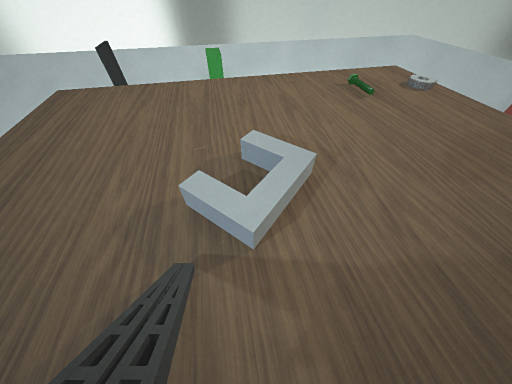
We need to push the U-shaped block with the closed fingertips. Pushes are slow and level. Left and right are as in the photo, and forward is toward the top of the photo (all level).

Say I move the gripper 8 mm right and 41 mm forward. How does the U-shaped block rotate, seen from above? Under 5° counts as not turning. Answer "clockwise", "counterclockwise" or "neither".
clockwise

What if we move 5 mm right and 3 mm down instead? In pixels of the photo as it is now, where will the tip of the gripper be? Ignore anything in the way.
(195, 268)
